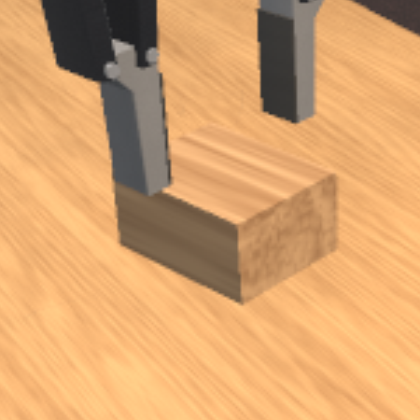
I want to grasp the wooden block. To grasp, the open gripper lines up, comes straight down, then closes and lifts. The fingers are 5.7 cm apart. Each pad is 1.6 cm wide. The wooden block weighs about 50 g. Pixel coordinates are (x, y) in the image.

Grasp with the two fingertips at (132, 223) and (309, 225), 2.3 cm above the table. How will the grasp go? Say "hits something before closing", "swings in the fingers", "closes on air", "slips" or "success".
slips
